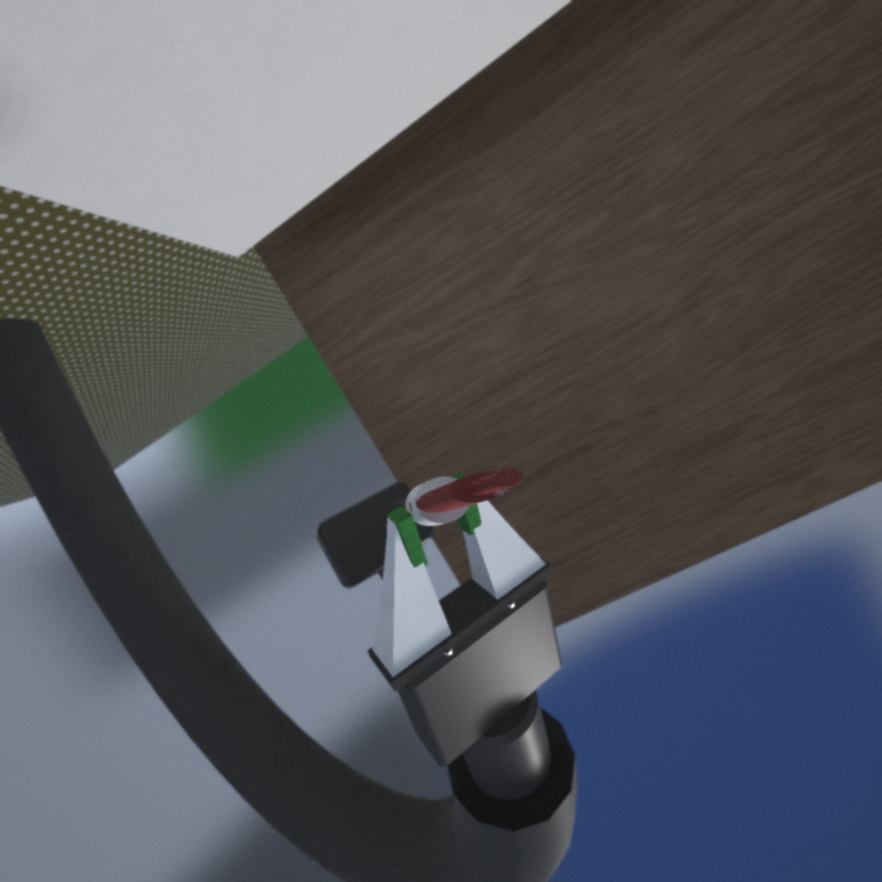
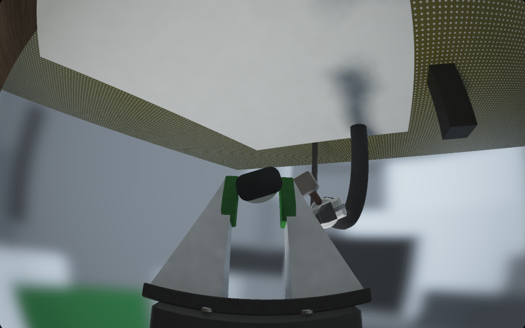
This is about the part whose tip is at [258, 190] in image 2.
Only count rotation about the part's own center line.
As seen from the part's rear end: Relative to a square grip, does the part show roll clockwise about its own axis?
No
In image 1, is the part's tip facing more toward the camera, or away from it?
Toward
